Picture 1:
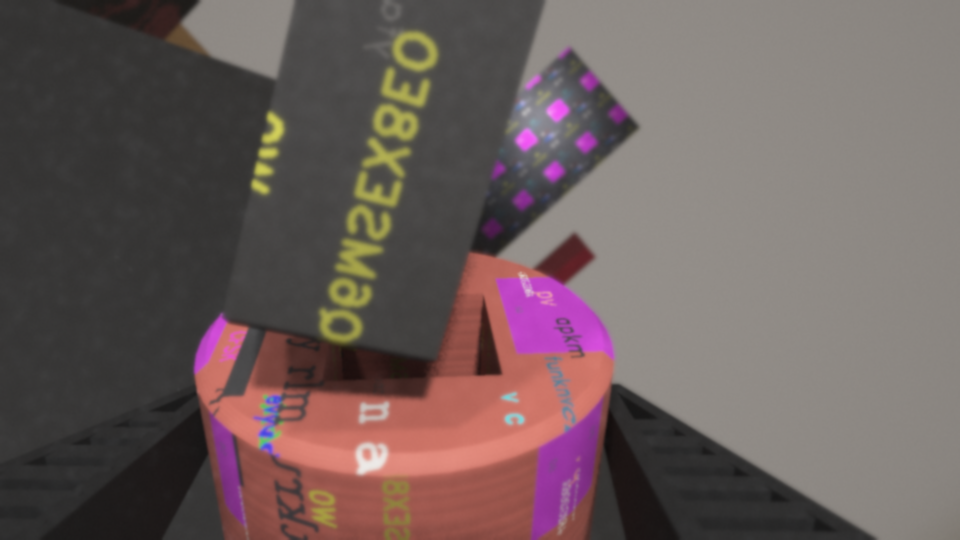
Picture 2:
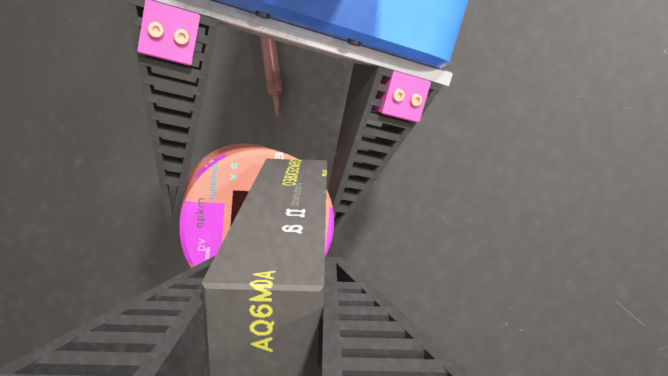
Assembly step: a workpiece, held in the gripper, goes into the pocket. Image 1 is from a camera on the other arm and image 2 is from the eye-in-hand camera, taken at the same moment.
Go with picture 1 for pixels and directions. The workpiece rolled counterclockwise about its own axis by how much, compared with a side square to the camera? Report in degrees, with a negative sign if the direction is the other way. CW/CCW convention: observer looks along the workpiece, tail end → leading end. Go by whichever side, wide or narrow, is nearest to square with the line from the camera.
6
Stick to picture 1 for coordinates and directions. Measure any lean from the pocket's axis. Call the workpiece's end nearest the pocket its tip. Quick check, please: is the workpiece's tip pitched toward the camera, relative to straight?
Yes
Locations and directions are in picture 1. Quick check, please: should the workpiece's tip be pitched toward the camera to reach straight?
No
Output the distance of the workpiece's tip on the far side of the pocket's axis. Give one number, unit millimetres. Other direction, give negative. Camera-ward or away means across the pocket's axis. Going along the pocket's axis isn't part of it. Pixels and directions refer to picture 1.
-15
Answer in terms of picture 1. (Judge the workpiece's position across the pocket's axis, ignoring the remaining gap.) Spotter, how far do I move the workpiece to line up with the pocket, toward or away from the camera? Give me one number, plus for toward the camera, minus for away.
-15 mm
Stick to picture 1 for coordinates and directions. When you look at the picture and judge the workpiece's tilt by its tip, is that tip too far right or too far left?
The tip is too far left.
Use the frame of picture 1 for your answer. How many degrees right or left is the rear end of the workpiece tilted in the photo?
17° right.
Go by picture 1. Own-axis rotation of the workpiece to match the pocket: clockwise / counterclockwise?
Clockwise
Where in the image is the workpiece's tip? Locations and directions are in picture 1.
[330, 311]
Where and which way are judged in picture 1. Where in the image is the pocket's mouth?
[412, 332]
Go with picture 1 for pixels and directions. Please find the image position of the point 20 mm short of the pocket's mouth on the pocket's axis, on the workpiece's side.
[410, 202]
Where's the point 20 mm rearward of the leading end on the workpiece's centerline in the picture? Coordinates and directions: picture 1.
[374, 143]
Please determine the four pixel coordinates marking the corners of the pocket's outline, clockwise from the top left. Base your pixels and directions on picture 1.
[337, 296], [483, 293], [502, 375], [321, 381]
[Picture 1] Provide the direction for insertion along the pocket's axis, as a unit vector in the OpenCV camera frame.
[-0.03, 0.90, 0.43]
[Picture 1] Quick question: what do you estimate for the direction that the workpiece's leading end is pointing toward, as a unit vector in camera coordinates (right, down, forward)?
[-0.29, 0.94, 0.20]
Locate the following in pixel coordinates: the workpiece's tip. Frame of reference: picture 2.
[296, 187]
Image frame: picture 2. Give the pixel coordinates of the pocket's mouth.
[261, 221]
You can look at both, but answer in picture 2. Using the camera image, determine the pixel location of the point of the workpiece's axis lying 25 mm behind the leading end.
[291, 212]
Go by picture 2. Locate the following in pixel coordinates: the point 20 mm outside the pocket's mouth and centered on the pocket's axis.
[271, 233]
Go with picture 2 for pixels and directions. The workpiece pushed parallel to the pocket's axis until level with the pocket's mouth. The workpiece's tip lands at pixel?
[289, 183]
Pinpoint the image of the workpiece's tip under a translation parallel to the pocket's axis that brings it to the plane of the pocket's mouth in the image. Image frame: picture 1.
[336, 399]
